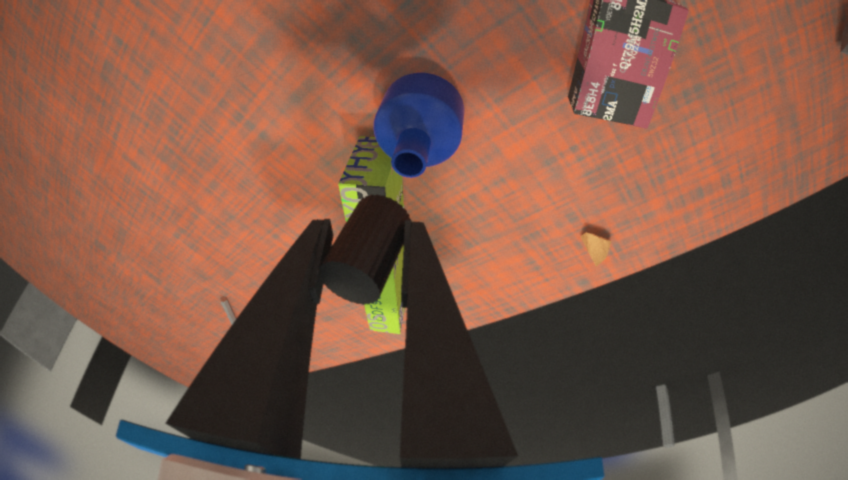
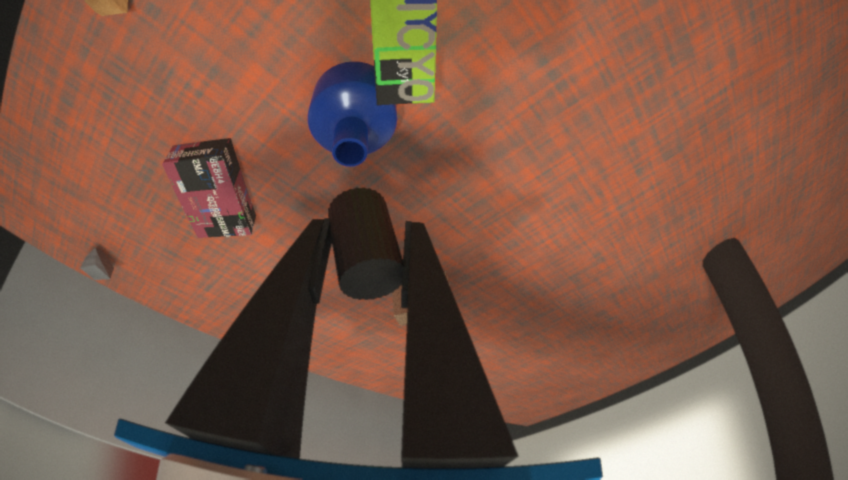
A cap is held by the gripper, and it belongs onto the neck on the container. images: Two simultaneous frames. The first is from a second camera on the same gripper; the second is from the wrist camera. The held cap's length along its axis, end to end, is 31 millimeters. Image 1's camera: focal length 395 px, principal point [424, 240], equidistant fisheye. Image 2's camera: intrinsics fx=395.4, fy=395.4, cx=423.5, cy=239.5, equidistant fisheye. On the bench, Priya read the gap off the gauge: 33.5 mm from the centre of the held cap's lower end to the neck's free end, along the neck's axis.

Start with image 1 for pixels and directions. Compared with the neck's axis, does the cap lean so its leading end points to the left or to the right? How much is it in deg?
Right, 9.3°

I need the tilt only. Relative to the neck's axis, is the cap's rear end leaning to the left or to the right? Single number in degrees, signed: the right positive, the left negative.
-9.3
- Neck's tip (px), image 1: [408, 164]
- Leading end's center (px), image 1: [383, 217]
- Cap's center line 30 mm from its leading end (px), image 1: [350, 280]
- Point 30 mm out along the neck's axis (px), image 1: [395, 213]
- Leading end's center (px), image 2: [357, 209]
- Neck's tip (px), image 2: [349, 153]
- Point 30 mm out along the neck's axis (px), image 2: [346, 202]
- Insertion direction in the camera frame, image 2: [-0.10, -0.75, 0.65]
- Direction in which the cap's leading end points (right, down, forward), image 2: [-0.26, -0.74, 0.62]
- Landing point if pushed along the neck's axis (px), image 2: [358, 154]
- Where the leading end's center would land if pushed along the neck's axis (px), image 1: [399, 161]
